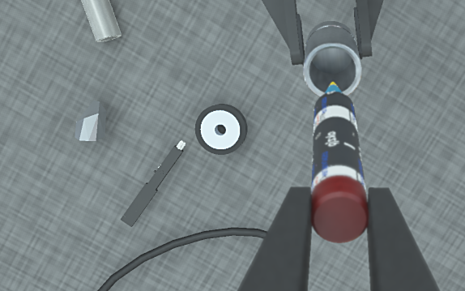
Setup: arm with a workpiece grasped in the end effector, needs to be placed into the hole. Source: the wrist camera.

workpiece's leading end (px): [332, 83]
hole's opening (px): [332, 72]
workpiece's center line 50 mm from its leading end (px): [334, 122]
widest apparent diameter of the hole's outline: 47 px
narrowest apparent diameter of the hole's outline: 46 px
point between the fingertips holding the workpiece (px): [339, 207]
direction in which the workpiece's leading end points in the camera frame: [-0.04, -0.44, 0.90]
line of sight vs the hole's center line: 16°
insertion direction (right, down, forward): [-0.04, -0.44, 0.90]
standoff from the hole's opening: 3 mm
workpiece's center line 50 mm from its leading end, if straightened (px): [334, 122]
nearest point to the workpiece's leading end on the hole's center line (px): [332, 73]
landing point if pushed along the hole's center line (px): [332, 81]
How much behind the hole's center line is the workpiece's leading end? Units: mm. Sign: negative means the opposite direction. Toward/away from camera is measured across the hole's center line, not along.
5
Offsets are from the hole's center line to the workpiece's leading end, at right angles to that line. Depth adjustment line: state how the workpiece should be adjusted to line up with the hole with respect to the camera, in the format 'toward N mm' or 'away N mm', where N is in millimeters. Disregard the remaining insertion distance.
toward 5 mm
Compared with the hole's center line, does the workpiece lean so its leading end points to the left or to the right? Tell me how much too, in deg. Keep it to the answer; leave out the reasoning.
0°
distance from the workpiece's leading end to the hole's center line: 5 mm
